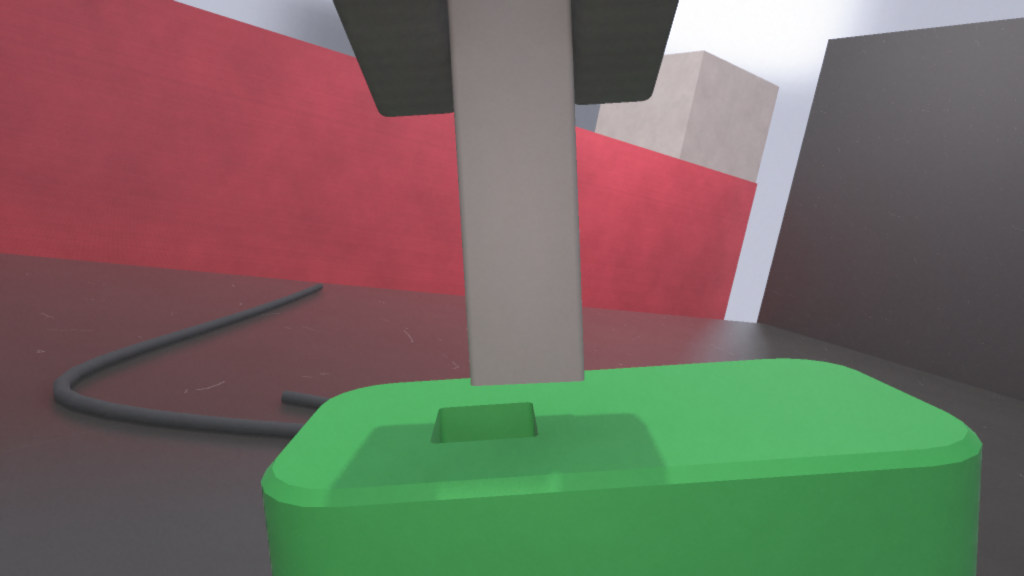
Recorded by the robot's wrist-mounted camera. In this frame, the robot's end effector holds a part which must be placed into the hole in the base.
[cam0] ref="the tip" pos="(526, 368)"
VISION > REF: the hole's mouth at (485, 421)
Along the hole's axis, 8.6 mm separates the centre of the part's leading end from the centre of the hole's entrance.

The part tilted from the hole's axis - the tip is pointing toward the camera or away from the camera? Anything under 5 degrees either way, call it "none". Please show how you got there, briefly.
Tip at (526, 368)
30 mm back along its center line: (515, 129)
If it were straight, that would be at (513, 129)
The difference has a component of 0.0 px away from the camera
At about 1.0 px/mm, that's 0.0 / 1.0 = 0.0 mm
Its back end leans asin(0.0 / 30) = 0° that way
So: none

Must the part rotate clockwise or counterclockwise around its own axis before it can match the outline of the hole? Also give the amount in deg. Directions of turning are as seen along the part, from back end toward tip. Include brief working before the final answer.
Across its tip, its midline runs from (474, 370) to (579, 366)
Matched to the hole, that would run from (474, 371) to (579, 365)
So it's rolled about 2° clockwise
So: Counterclockwise, 2 degrees

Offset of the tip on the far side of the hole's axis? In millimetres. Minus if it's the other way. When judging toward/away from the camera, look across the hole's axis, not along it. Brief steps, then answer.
Tip at (526, 368), hole at (485, 421)
Gap along the axis ≈ 8.6 mm
Pushed straight in, it lands at (530, 432)
Its miss has a component of 14.1 px toward the camera
Scale that way ≈ 2.66 px/mm
Offset = 14.1 / 2.66 = 5.3 mm
So: -5.3

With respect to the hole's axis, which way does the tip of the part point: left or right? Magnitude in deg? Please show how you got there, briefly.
Tip at (526, 368)
30 mm back along its center line: (515, 129)
If it were straight, that would be at (513, 129)
The difference has a component of 2.0 px right
At about 8.2 px/mm, that's 2.0 / 8.2 = 0.2 mm
Its back end leans asin(0.2 / 30) = 0° that way
So: 0 degrees
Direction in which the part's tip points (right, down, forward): [0.05, 0.99, 0.14]
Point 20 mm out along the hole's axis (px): (475, 278)
